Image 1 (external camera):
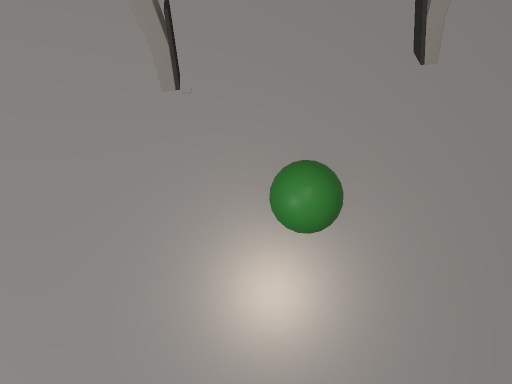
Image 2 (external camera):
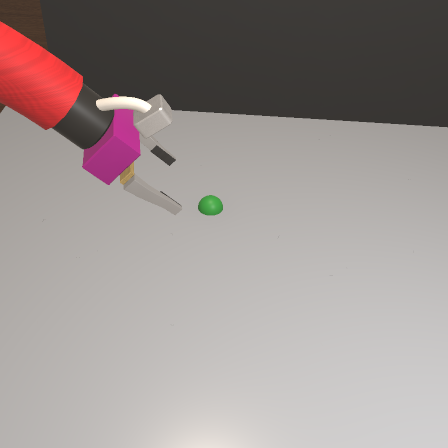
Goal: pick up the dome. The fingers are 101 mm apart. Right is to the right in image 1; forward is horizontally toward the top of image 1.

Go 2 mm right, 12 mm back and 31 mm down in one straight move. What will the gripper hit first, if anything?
Nothing
